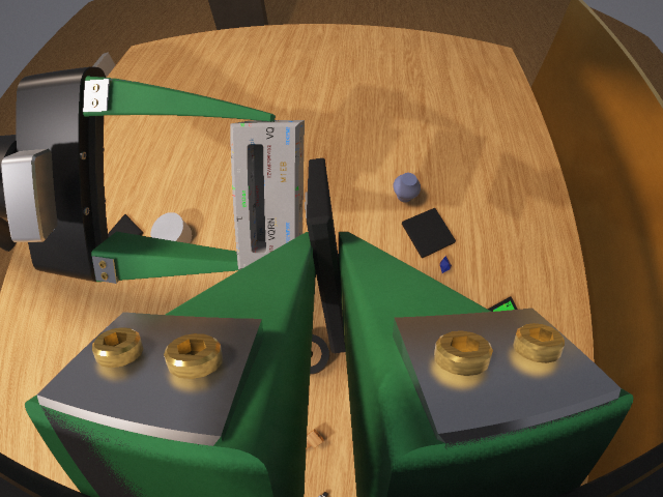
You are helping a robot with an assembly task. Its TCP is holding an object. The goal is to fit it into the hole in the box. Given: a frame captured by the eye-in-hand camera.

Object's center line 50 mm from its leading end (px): (330, 290)
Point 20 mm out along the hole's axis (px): (248, 213)
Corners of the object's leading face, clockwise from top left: (311, 160), (322, 159), (337, 265), (328, 266)
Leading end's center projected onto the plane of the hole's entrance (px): (324, 205)
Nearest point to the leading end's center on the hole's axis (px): (249, 212)
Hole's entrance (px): (256, 201)
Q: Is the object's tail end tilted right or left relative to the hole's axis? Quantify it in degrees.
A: Right, 4°
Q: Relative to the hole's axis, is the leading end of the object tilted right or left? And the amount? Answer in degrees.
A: Left, 4°
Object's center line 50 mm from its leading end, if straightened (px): (327, 269)
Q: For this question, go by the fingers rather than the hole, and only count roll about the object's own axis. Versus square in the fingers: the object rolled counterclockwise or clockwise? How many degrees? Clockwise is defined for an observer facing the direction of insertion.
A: Counterclockwise, 7°
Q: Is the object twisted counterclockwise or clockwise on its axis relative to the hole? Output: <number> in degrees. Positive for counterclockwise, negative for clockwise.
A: 9
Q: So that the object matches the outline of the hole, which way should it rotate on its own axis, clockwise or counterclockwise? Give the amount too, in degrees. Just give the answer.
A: Clockwise, 9°
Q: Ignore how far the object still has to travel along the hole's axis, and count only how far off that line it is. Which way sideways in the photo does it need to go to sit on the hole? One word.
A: left
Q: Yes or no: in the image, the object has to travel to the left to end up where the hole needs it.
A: Yes
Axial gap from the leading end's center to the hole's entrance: 18.7 mm
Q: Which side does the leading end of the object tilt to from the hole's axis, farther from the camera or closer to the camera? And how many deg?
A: Closer, 8°
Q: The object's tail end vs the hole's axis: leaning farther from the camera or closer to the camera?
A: Farther
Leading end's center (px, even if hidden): (325, 217)
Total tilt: 9°
